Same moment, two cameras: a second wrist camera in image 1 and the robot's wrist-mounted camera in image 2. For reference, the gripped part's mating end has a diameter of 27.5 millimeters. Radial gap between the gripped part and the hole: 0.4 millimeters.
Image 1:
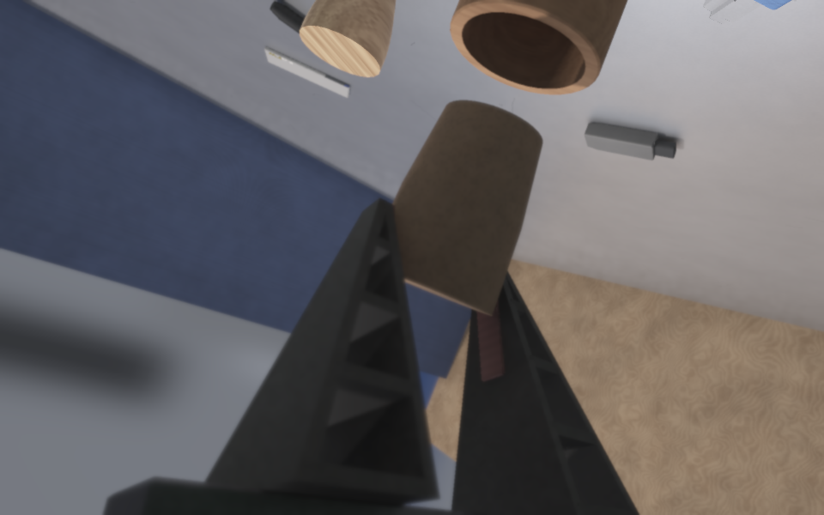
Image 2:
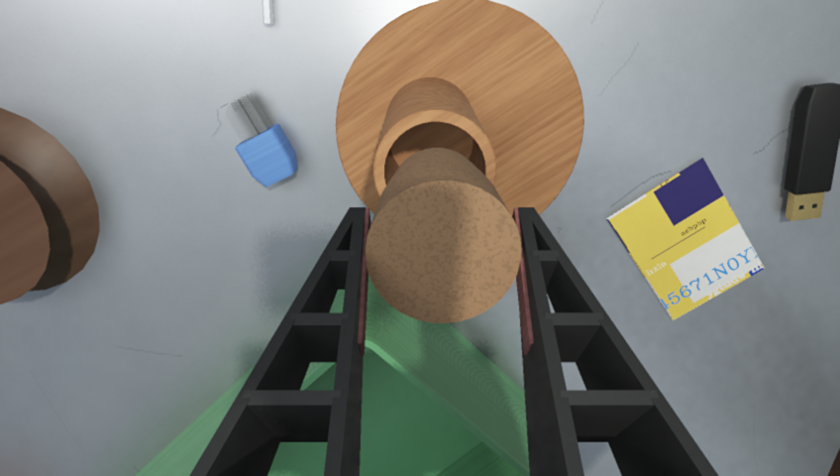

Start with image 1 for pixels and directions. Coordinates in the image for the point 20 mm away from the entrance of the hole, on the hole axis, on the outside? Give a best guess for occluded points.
(488, 136)
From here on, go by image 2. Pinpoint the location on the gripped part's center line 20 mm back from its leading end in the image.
(439, 220)
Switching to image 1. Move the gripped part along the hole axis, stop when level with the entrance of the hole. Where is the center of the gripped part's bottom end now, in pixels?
(522, 54)
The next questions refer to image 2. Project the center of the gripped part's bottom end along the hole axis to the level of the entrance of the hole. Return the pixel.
(434, 172)
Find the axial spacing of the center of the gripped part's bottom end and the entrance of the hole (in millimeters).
17.7
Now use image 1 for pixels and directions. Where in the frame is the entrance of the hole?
(521, 54)
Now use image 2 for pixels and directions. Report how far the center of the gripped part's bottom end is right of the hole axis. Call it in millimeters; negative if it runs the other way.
-0.1
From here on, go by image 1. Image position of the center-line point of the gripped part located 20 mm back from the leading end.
(459, 211)
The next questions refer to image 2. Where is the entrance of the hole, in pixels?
(435, 172)
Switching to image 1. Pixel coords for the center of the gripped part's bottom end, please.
(493, 127)
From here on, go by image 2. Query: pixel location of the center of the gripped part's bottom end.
(436, 192)
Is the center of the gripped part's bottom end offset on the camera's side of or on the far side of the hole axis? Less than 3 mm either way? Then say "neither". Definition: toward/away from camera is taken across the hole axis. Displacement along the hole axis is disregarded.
neither
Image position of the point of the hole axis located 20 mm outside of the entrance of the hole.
(437, 195)
